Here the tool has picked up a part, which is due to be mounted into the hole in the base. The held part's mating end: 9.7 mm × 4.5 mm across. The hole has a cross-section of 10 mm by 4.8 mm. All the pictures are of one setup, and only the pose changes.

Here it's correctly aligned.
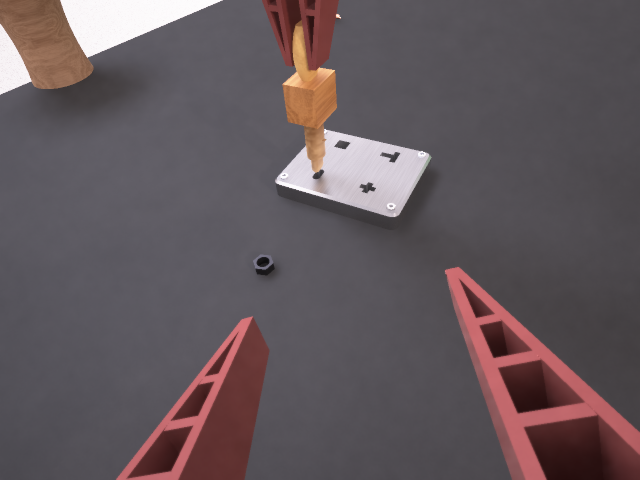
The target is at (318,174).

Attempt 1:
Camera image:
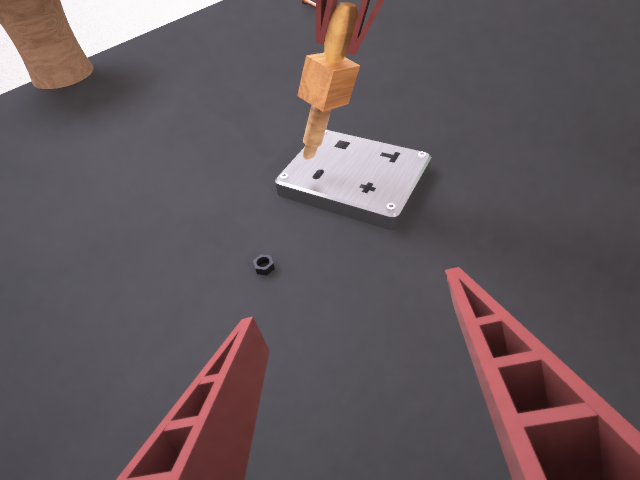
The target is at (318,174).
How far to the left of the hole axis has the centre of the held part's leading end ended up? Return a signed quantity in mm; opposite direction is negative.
4.7
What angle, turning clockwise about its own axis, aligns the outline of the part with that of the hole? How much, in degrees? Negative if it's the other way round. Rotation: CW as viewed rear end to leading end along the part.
-13.1

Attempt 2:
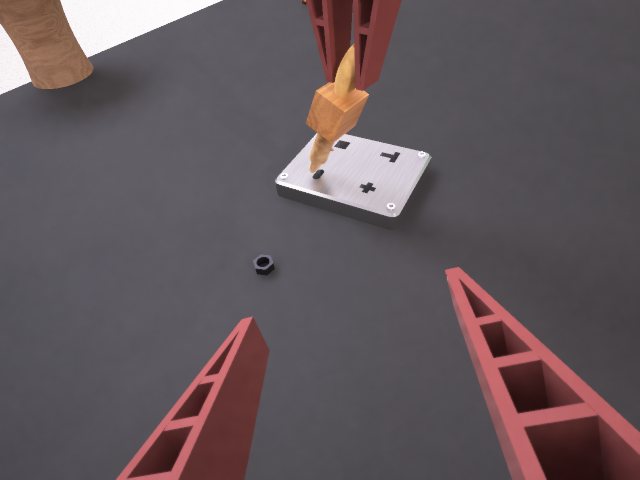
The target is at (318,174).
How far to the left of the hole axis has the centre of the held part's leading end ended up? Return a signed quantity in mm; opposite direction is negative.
2.3
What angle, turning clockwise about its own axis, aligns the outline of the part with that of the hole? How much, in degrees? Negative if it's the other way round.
-8.6

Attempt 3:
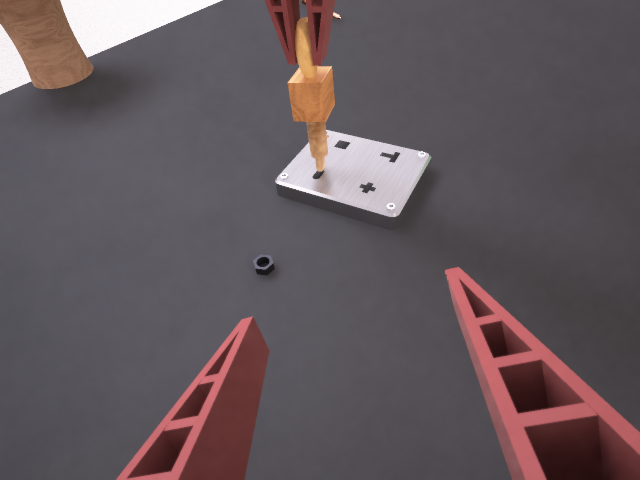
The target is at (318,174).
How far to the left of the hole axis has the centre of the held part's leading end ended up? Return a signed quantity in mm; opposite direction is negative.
-2.1
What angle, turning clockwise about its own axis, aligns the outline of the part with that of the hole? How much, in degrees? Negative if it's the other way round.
13.9

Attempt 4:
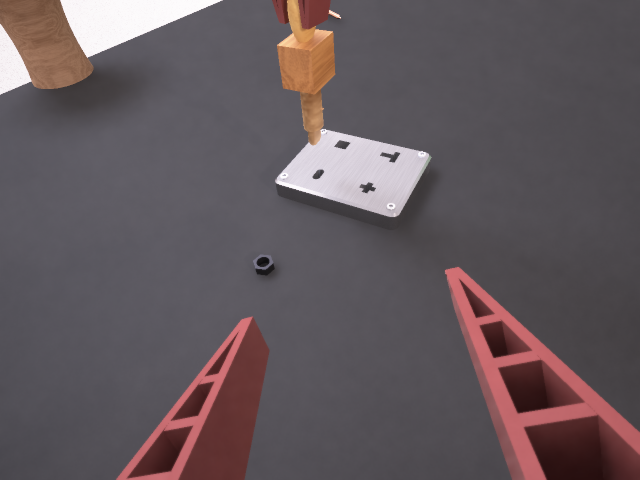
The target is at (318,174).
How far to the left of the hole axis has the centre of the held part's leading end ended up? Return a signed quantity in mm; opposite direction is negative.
0.0
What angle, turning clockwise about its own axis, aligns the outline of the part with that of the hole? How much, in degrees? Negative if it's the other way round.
0.0

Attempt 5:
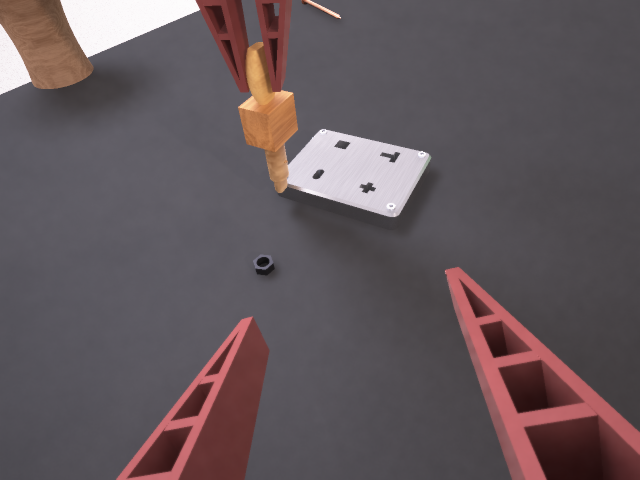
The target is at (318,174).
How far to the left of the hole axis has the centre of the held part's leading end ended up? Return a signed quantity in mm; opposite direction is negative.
22.6
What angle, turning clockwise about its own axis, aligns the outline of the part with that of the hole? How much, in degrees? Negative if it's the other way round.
-1.3

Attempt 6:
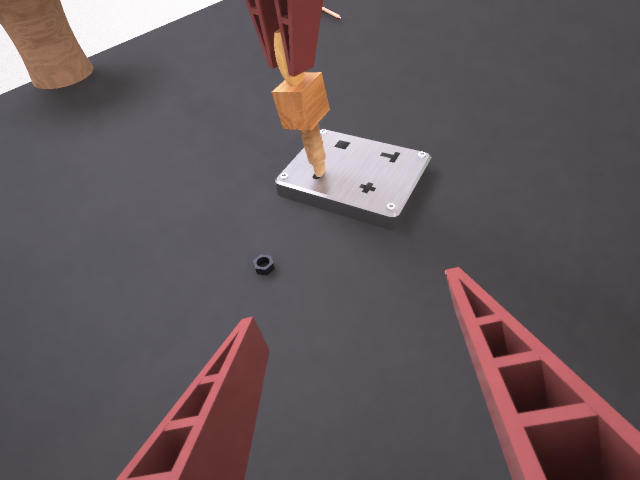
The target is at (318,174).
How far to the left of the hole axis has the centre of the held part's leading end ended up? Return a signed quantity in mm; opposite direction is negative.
-1.7
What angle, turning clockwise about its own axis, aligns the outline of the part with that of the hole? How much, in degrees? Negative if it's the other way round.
1.1

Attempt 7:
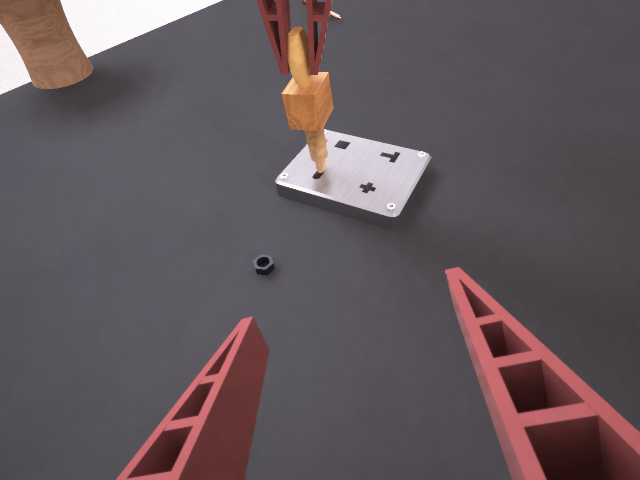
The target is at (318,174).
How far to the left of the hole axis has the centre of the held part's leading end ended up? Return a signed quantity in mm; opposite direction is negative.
-2.4
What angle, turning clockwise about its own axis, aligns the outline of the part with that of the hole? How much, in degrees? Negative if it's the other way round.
9.4
